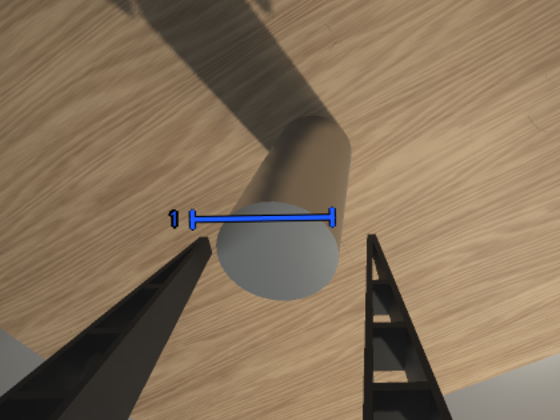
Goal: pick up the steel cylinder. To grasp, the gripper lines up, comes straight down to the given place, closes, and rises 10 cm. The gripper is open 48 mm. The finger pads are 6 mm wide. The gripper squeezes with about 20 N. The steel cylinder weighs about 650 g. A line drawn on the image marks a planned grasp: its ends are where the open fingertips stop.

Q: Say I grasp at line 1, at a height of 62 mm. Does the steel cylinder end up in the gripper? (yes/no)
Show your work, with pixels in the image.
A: Open fingertips: (192, 219) and (332, 217)
Way in: a finger hits the steel cylinder at (326, 262).
Answer: no
